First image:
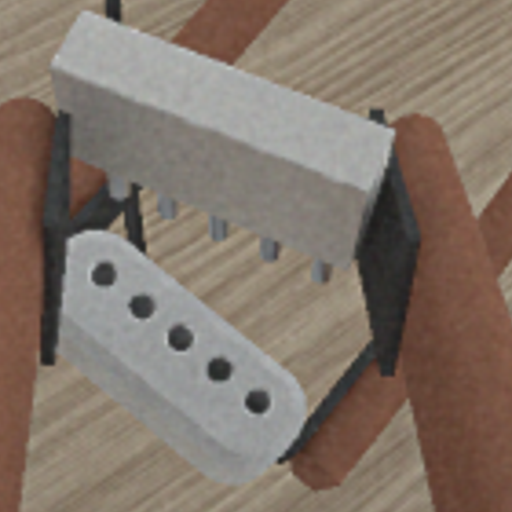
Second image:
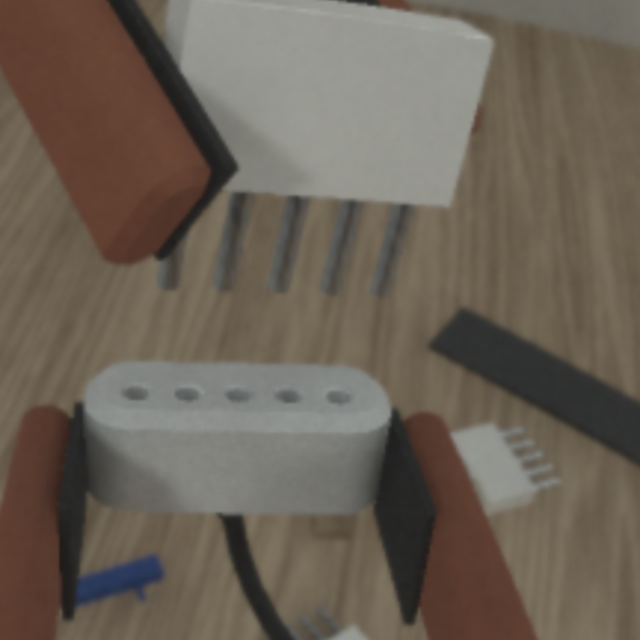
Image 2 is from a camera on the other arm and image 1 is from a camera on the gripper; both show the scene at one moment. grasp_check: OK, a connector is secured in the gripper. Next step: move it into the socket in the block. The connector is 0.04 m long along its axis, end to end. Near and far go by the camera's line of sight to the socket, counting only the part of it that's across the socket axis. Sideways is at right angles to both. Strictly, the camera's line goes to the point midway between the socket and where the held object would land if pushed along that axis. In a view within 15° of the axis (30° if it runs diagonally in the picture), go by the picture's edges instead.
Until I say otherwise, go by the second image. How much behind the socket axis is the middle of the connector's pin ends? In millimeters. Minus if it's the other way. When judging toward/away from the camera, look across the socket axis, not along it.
-9.5
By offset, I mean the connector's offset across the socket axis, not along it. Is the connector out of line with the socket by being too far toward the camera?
Yes
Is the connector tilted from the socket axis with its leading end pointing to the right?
no
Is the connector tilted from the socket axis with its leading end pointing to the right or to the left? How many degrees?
8° left
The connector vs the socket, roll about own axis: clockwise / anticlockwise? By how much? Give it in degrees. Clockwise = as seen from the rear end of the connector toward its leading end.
14° anticlockwise
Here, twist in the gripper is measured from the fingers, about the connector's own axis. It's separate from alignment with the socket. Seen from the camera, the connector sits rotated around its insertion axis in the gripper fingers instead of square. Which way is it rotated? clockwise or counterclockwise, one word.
clockwise
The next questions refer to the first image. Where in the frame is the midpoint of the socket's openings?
(180, 337)
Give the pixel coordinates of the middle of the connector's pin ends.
(219, 231)
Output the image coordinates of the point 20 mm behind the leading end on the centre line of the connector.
(219, 171)
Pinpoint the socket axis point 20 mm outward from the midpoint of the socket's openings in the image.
(192, 304)
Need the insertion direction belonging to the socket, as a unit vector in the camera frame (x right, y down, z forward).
[-0.01, 0.42, 0.91]
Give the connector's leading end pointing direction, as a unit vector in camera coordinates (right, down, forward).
[0.09, 0.50, 0.86]
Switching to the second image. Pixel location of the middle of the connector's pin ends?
(277, 288)
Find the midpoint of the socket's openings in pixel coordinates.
(238, 393)
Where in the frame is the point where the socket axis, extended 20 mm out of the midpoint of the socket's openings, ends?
(245, 279)
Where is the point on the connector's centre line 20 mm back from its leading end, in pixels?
(307, 154)
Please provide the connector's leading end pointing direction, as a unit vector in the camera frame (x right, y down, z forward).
[-0.13, 0.82, 0.55]
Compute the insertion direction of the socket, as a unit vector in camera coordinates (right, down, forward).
[0.01, 0.83, 0.56]
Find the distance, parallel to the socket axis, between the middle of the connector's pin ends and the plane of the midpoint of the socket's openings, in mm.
23.7 mm
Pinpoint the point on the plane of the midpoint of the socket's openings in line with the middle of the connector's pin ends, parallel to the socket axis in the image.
(266, 429)
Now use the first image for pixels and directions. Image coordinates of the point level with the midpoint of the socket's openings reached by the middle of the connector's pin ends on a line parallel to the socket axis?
(202, 277)
